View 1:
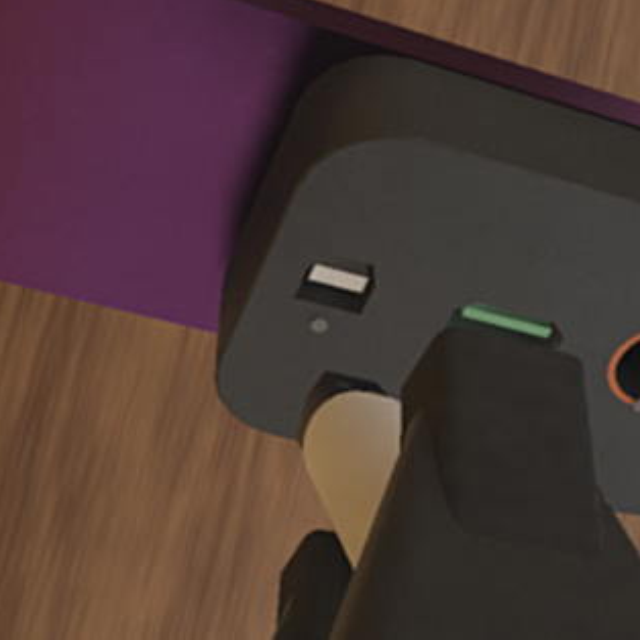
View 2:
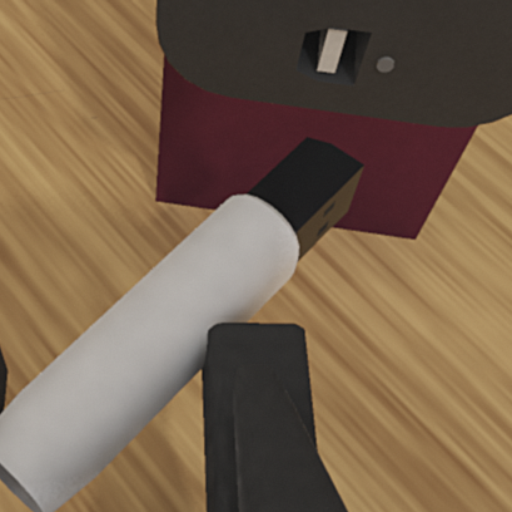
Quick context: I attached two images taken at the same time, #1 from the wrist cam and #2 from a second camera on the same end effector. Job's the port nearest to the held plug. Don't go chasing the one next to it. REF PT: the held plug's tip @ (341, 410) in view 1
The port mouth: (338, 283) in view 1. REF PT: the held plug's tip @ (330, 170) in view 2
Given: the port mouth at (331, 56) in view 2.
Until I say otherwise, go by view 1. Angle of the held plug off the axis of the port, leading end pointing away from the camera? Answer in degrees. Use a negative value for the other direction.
32.0

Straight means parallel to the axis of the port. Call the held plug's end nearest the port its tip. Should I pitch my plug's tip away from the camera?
No.

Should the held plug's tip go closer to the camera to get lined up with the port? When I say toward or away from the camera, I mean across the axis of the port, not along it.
yes

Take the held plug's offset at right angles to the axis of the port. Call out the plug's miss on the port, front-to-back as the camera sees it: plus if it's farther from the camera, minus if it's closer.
+0.8 mm
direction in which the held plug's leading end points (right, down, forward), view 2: [0.68, -0.66, 0.34]
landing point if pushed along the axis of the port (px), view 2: (338, 54)
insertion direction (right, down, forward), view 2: [0.16, -0.87, 0.47]
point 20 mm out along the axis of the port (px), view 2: (322, 182)
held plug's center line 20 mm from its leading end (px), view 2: (213, 283)
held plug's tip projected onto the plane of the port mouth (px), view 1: (339, 288)
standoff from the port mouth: 18.3 mm

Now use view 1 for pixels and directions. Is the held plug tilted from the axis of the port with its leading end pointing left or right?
left

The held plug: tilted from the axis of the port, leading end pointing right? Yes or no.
no
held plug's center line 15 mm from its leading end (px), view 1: (369, 453)

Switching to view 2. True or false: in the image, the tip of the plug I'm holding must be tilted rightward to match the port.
False

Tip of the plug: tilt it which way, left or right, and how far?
33.1° to the left
